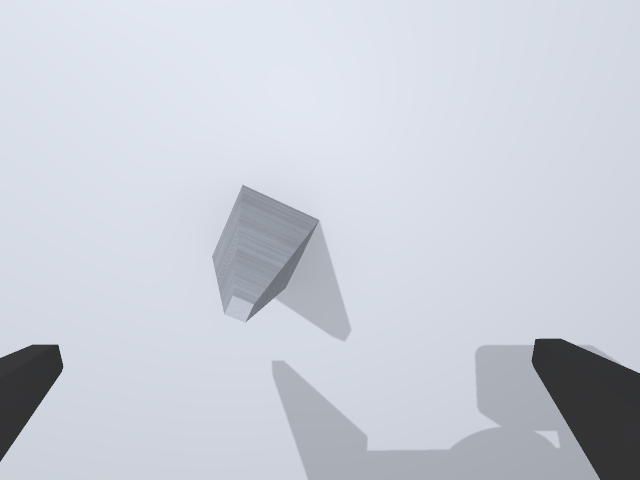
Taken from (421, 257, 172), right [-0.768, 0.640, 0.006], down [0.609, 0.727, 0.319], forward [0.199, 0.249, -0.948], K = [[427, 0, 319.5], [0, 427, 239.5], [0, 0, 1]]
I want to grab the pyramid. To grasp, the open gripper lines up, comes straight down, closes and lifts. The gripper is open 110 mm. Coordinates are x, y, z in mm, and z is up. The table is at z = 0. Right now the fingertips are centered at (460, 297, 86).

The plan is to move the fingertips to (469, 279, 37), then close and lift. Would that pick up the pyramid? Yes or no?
No

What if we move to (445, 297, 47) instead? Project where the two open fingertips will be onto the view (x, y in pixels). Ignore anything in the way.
(163, 256) and (515, 252)

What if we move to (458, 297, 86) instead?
(67, 350) and (542, 344)

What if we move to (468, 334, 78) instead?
(165, 442) and (565, 437)

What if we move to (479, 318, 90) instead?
(69, 465) and (518, 459)

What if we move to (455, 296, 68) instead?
(107, 301) and (516, 296)

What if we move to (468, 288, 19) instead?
(129, 247) and (419, 244)

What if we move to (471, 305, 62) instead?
(103, 344) and (475, 340)
